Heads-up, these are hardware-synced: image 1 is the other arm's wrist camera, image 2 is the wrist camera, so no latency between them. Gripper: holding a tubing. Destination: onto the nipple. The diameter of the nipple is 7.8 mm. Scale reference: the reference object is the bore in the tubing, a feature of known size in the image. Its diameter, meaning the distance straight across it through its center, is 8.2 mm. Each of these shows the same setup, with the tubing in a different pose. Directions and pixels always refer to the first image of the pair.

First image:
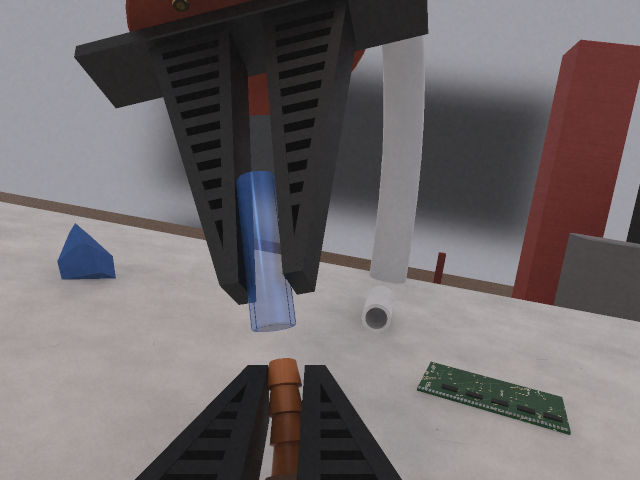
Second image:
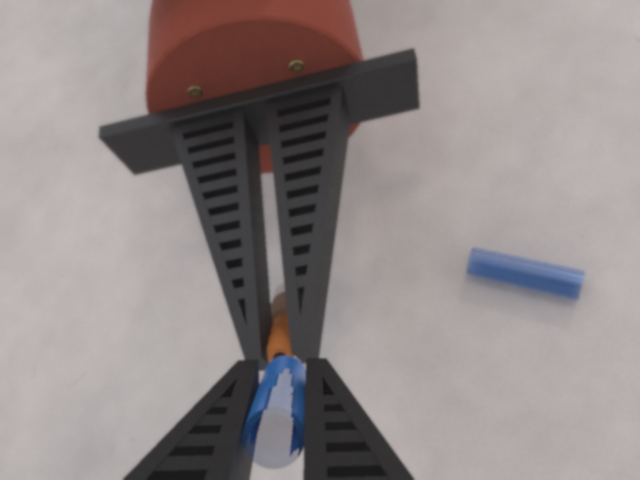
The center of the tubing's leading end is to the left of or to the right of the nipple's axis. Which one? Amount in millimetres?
left, 1.5 mm

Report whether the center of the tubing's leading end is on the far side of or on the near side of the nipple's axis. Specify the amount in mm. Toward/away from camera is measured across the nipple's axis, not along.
far side, 1.3 mm

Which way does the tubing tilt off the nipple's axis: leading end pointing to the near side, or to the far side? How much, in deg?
far side, 11 deg
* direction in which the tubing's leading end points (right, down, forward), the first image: [0.14, 0.94, -0.30]
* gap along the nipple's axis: 8.5 mm

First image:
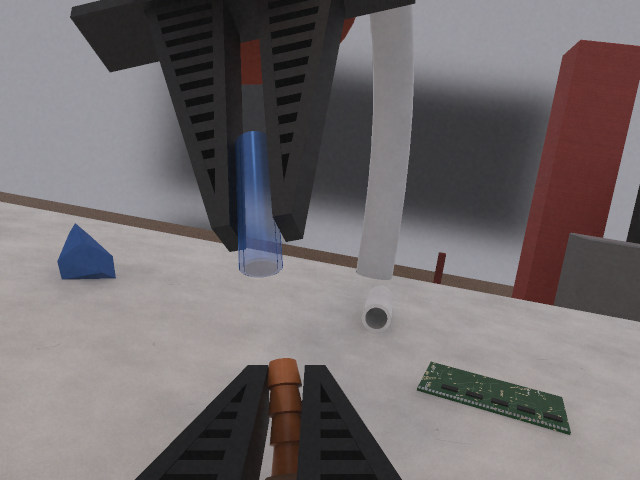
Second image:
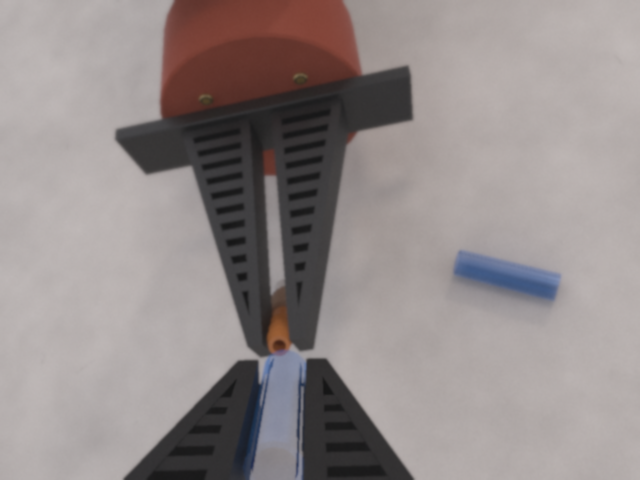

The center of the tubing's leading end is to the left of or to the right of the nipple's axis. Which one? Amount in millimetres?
left, 3.6 mm

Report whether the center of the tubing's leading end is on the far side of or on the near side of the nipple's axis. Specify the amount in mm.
near side, 2.5 mm

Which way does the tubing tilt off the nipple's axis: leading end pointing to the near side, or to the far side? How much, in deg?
0 deg
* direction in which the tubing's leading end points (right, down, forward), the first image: [0.10, 0.87, -0.48]
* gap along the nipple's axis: 22.2 mm

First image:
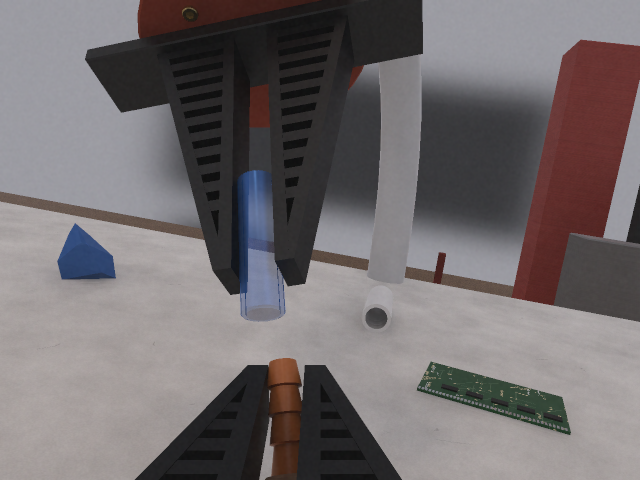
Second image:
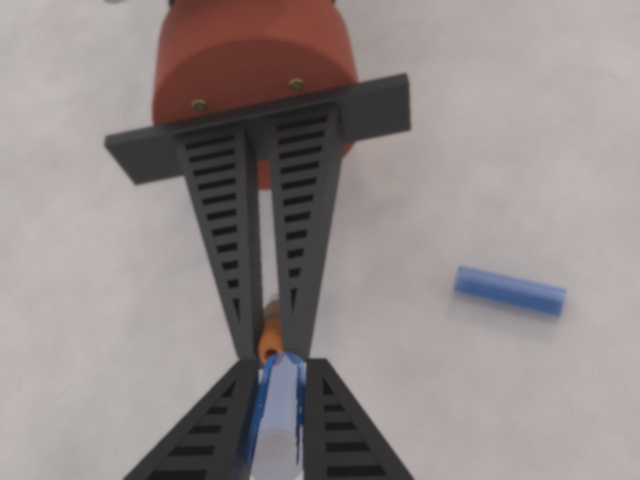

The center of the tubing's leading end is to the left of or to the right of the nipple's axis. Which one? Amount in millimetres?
left, 3.8 mm

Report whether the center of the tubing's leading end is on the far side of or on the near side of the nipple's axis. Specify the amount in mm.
far side, 1.0 mm

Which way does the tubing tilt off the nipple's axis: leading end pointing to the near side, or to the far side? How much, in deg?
0 deg
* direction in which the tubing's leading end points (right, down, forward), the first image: [0.10, 0.87, -0.48]
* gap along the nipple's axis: 12.0 mm

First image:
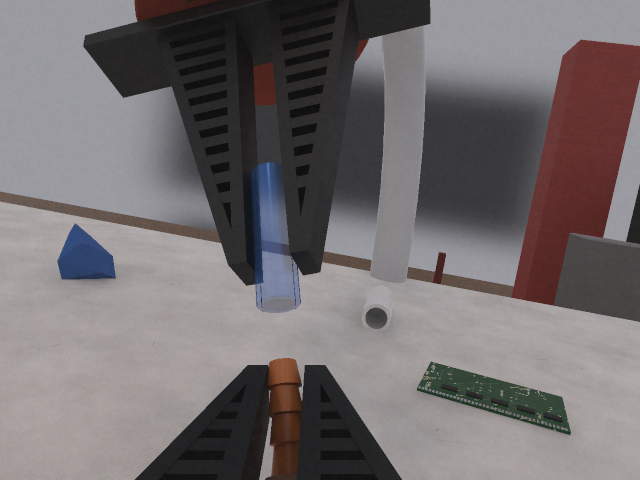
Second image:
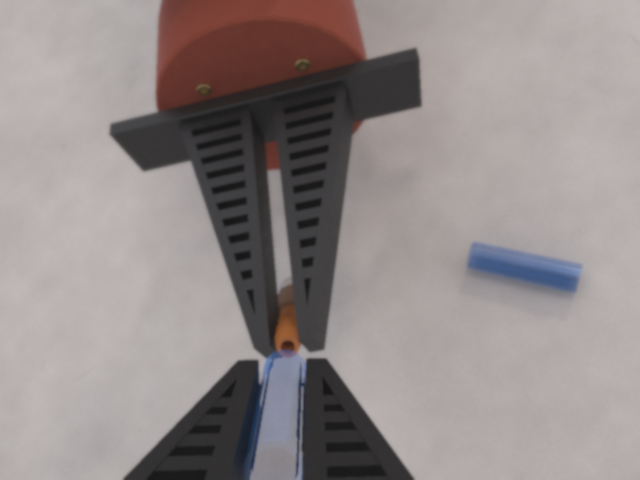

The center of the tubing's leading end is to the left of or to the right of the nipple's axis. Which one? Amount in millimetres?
0.0 mm

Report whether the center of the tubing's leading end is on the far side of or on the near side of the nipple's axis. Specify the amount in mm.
0.0 mm

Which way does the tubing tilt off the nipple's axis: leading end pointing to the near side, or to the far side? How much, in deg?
0 deg
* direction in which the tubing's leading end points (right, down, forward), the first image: [0.10, 0.87, -0.48]
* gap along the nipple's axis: 13.6 mm

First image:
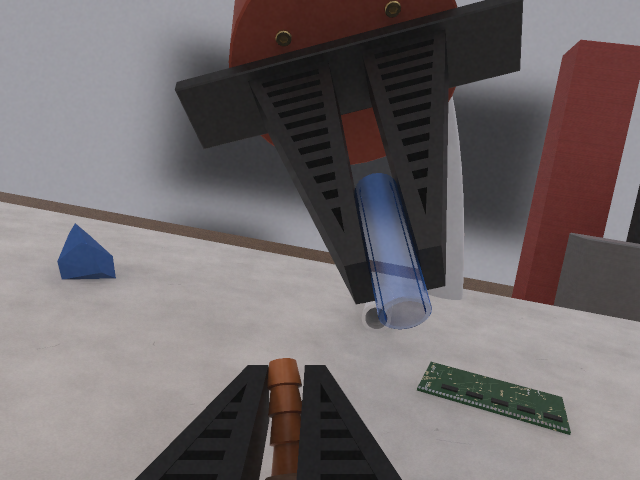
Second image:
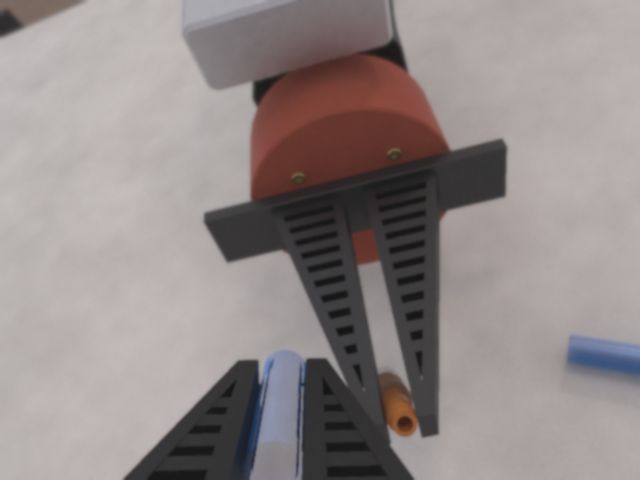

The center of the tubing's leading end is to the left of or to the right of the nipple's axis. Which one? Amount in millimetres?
right, 26.5 mm

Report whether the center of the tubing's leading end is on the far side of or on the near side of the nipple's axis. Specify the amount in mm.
near side, 17.3 mm

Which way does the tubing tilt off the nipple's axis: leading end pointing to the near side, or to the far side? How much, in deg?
near side, 16 deg
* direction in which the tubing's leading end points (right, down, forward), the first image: [0.08, 0.70, -0.71]
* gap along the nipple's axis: 1.5 mm
